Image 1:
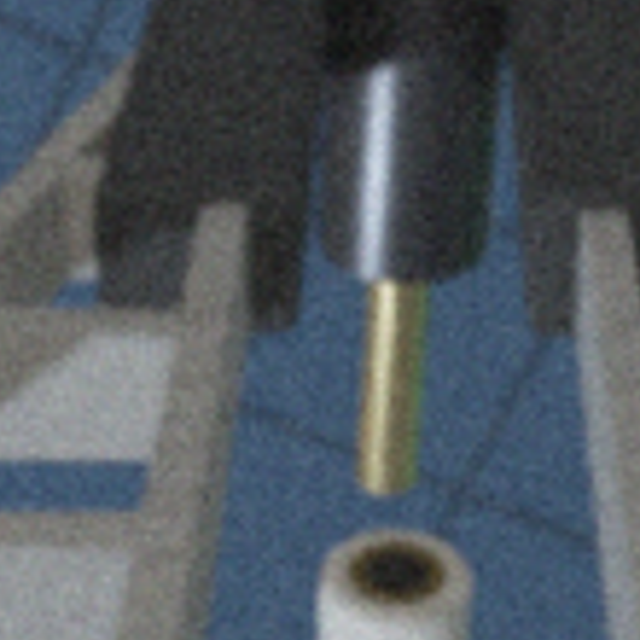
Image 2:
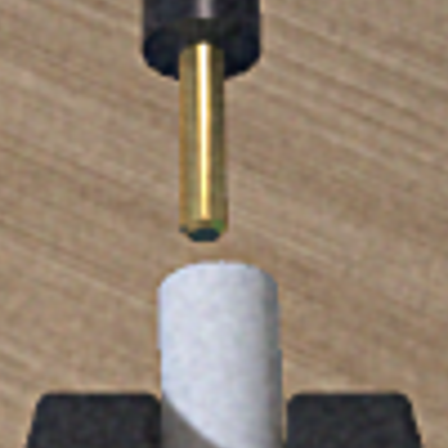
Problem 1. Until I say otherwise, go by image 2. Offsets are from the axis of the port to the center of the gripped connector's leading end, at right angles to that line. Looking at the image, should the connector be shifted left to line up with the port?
No
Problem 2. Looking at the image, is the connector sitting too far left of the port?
Yes
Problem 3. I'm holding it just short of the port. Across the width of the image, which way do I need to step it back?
To the right.
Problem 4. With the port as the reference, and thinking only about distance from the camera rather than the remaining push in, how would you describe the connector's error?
Further from the camera than the target
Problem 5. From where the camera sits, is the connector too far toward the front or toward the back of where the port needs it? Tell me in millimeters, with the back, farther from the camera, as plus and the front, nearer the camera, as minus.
+1.7 mm
